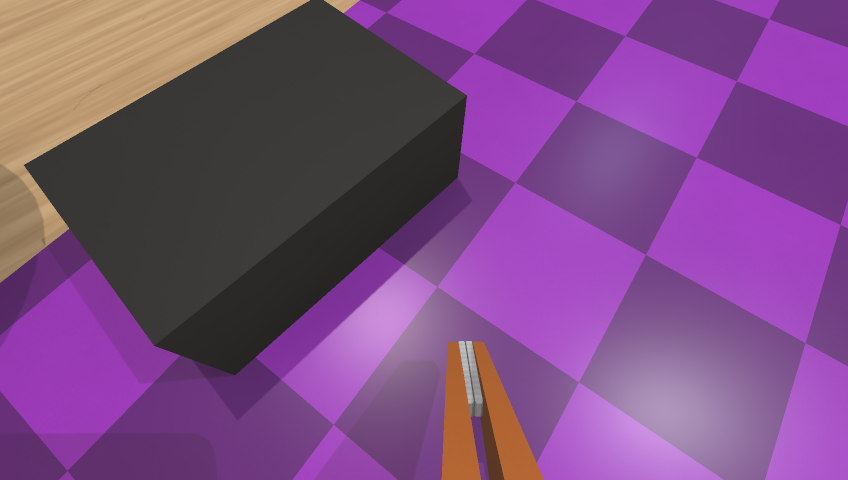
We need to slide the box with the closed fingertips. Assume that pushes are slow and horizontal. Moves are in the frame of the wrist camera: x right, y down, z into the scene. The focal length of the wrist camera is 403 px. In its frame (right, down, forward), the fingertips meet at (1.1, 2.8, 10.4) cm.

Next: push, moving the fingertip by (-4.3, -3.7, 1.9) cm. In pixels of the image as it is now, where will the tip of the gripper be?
(319, 210)

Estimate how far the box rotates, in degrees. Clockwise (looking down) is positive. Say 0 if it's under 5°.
0

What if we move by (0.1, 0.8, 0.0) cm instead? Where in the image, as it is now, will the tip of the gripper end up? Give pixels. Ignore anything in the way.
(468, 378)

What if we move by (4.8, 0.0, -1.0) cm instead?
(674, 358)

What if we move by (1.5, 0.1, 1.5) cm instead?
(511, 336)

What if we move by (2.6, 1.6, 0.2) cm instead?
(563, 406)

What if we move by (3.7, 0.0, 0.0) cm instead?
(607, 347)
